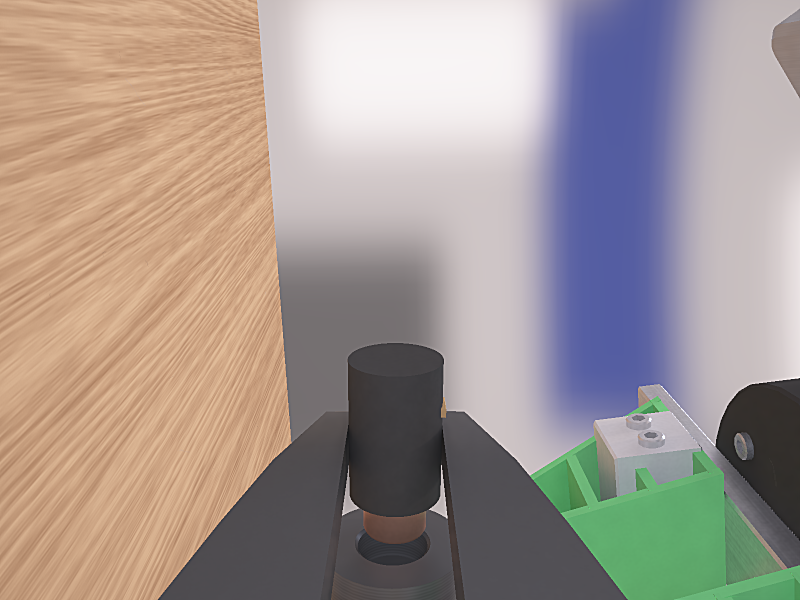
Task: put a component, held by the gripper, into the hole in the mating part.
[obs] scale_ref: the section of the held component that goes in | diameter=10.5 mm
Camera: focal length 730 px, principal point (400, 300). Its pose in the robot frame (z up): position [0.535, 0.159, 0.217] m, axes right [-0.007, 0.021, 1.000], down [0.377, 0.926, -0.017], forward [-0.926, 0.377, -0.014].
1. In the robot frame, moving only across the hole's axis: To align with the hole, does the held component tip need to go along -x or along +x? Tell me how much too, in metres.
0.0024 m +x
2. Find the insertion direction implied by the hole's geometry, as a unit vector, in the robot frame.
[0.11, 0.99, -0.03]
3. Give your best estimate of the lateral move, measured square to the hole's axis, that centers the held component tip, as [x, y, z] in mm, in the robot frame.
[2.4, -0.3, -0.3]
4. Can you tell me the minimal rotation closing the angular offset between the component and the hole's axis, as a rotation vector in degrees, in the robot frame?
[0, 0, 0]
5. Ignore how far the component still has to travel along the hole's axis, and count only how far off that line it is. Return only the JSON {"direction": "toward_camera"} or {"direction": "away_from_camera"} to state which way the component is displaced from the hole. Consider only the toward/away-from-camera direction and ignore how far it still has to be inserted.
{"direction": "away_from_camera"}
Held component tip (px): (394, 526)
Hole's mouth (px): (392, 542)
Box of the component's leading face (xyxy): [365, 510, 424, 543]
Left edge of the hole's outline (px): (357, 542)
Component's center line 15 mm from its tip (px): (395, 445)
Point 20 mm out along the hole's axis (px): (393, 431)
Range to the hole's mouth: 12.7 cm
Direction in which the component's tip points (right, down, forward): [-0.01, 0.96, 0.27]
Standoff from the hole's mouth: 0.0013 m
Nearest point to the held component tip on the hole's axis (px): (392, 534)
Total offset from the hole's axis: 0.0024 m
